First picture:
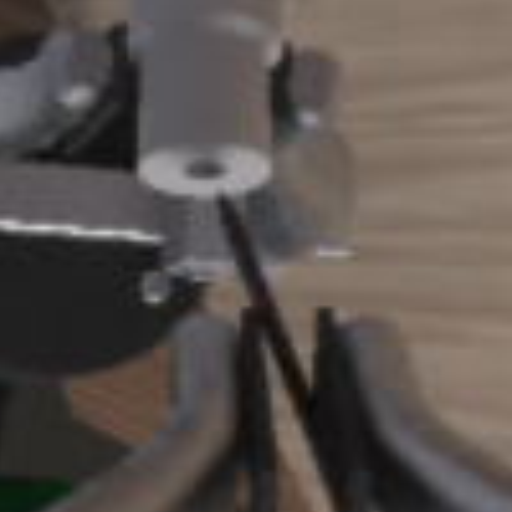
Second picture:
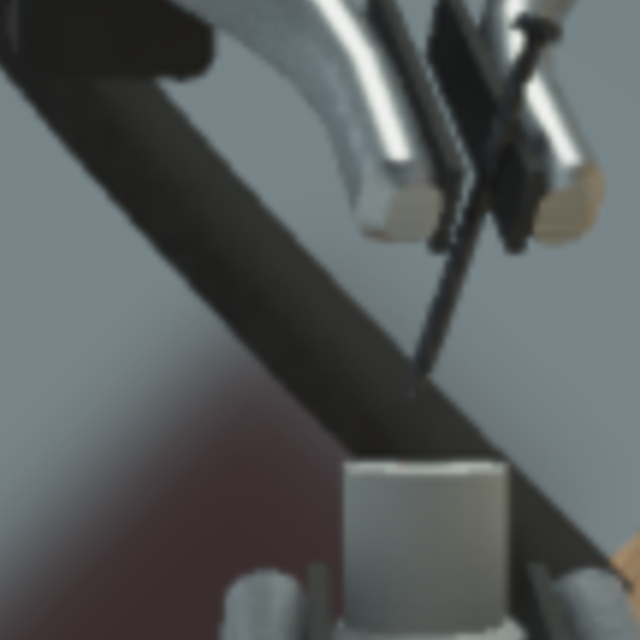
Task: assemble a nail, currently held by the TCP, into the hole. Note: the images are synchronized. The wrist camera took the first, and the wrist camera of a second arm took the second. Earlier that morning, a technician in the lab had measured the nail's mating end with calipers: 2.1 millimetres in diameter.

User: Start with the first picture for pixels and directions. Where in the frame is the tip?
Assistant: [218, 189]

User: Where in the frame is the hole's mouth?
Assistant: [205, 170]

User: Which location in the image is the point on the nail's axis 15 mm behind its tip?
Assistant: [274, 330]

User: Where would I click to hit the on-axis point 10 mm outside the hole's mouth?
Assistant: [205, 264]

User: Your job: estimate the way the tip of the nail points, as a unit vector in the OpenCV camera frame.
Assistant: [-0.33, -0.89, 0.31]

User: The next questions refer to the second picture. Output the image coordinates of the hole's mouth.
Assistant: [425, 467]

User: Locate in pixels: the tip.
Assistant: [411, 398]

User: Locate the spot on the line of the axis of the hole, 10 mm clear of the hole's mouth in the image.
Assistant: [425, 342]

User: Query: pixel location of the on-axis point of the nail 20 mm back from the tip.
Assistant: [487, 176]

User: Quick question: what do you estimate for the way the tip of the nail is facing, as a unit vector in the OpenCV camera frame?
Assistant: [-0.32, 0.95, 0.02]

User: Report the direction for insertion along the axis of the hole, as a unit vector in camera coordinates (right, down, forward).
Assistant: [0.01, 0.99, 0.10]

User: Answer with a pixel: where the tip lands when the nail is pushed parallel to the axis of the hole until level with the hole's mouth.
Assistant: [411, 460]

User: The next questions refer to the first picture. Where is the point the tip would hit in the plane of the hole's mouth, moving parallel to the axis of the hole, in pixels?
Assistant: [218, 139]

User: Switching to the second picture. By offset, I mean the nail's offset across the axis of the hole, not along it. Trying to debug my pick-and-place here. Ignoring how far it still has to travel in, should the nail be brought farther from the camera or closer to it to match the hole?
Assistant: Closer

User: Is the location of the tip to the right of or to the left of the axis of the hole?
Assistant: left

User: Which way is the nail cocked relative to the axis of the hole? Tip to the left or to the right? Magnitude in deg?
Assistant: 18.9 degrees left

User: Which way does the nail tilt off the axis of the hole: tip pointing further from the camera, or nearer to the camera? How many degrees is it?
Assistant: 6.3 degrees nearer

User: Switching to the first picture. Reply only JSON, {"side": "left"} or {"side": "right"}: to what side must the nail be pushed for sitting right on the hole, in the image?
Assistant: {"side": "left"}

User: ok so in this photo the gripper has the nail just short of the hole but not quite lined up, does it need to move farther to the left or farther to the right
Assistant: farther to the left
